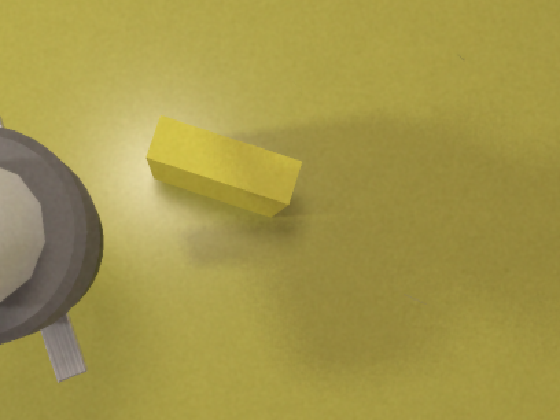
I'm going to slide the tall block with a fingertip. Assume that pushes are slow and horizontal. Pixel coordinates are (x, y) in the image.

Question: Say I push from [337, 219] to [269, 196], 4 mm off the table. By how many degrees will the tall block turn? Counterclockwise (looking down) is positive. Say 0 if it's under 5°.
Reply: 0
